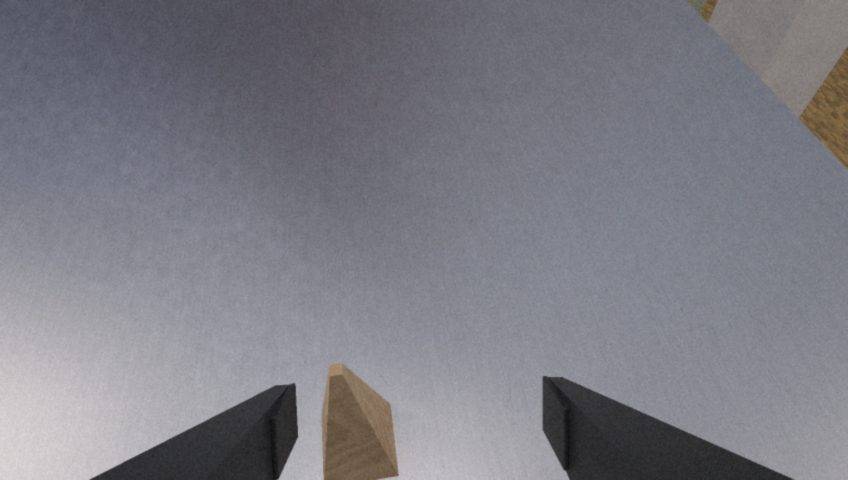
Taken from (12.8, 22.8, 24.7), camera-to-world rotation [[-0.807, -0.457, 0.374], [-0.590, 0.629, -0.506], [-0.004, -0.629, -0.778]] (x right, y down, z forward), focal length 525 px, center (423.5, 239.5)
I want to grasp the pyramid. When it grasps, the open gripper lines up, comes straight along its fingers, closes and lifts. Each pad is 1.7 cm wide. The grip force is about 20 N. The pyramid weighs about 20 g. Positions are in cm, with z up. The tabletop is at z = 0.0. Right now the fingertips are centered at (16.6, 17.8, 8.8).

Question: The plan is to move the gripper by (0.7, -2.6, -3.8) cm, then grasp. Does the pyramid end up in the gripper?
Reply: No.

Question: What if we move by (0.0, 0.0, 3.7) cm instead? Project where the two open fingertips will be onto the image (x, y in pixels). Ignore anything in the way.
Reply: (269, 355) and (566, 346)

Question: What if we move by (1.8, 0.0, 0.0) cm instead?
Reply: (256, 376) and (491, 370)
